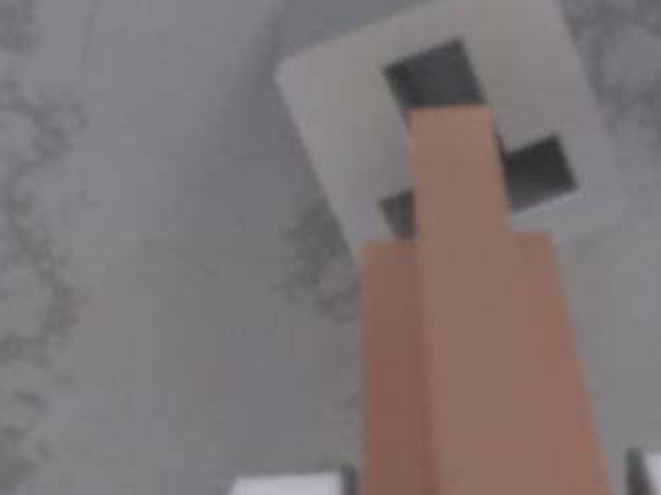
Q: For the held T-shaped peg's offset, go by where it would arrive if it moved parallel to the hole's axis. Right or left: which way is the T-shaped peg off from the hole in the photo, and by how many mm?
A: Left, 1 mm

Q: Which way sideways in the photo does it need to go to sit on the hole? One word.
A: right

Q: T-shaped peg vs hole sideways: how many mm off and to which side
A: 1 mm, left

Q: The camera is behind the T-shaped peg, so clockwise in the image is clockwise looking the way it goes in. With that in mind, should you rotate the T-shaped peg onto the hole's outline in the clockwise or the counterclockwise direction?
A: Rotate it in the counterclockwise direction.

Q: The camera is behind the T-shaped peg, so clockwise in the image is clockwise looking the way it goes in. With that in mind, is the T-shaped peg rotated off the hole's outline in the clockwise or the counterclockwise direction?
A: It's rotated off in the clockwise direction.

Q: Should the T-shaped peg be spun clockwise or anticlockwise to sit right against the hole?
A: anticlockwise

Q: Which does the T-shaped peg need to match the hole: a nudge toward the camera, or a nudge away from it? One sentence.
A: It needs a nudge toward the camera.
